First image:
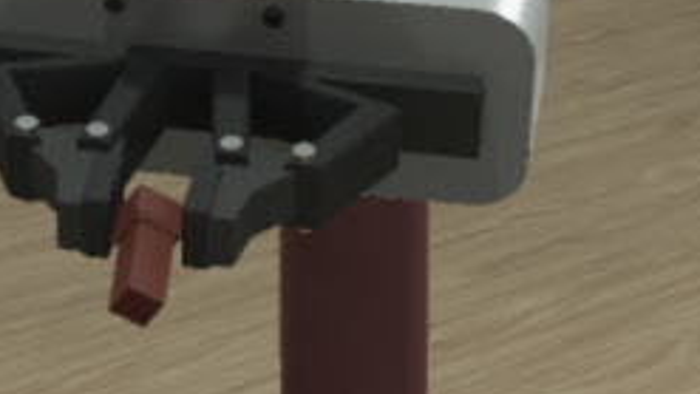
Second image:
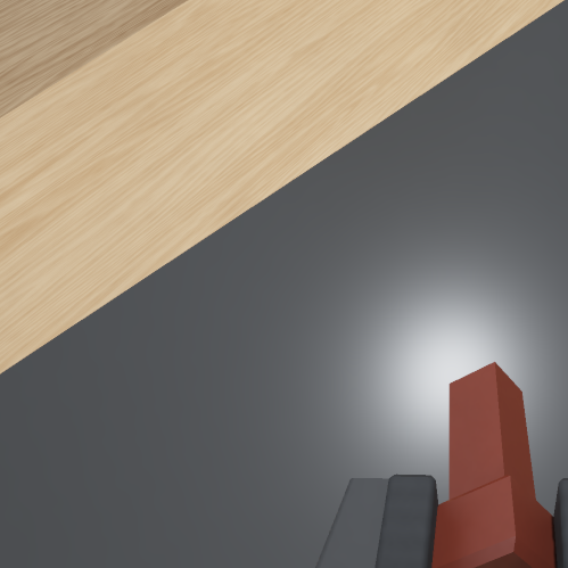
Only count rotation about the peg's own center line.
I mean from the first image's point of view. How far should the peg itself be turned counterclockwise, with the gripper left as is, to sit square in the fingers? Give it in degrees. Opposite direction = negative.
32

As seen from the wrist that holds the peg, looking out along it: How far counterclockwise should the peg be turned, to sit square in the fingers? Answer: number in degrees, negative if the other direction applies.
-32

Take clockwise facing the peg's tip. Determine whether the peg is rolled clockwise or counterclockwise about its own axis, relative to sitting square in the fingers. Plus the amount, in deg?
clockwise, 32°

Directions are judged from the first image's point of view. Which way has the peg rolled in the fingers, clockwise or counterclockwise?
clockwise

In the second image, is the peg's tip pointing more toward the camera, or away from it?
away
